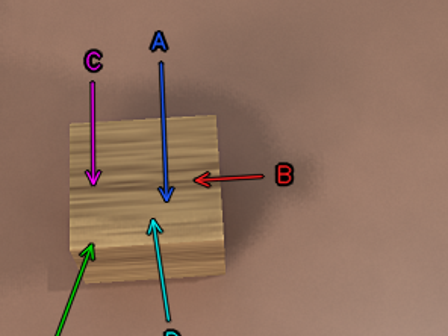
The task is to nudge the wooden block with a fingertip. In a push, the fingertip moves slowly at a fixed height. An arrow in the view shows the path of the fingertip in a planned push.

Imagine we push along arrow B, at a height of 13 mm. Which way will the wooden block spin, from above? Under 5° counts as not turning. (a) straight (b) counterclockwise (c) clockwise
b
